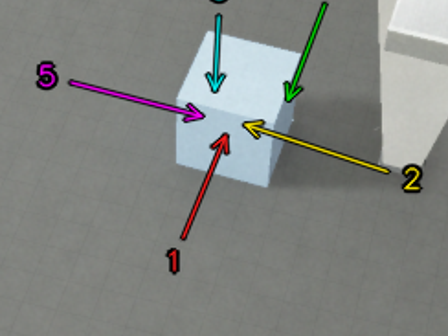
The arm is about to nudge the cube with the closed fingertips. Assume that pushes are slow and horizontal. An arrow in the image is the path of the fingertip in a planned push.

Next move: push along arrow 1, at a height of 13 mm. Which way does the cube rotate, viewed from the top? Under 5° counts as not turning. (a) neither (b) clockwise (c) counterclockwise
a
